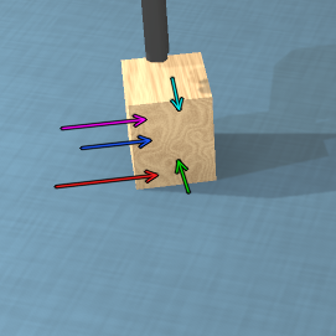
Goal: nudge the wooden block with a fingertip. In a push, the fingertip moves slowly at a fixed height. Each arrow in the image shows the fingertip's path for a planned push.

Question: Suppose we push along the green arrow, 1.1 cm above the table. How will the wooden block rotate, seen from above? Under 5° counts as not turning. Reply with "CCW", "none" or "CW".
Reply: none
